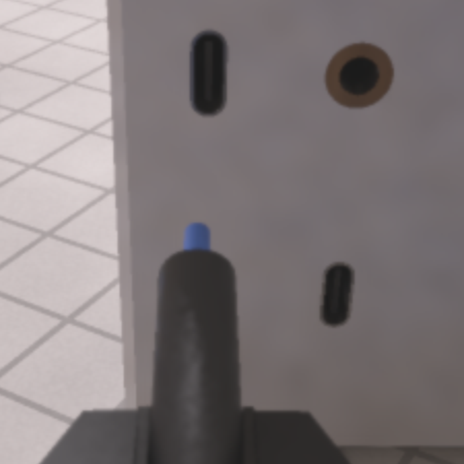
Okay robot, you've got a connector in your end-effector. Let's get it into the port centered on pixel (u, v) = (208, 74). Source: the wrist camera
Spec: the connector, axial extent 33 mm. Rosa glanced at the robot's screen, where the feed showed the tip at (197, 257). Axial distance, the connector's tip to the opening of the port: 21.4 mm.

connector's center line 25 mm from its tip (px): (196, 440)
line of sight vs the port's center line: 22°
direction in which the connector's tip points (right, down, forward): [-0.01, -0.63, 0.78]
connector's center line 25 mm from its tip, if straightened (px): (196, 428)
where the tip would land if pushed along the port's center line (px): (198, 158)
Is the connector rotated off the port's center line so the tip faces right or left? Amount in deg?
0°
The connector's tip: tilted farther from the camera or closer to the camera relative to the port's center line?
closer
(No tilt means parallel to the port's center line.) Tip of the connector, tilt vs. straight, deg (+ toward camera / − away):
3°
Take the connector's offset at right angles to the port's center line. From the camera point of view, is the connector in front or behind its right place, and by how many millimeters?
Behind, 9.9 mm
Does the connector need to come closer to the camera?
Yes.
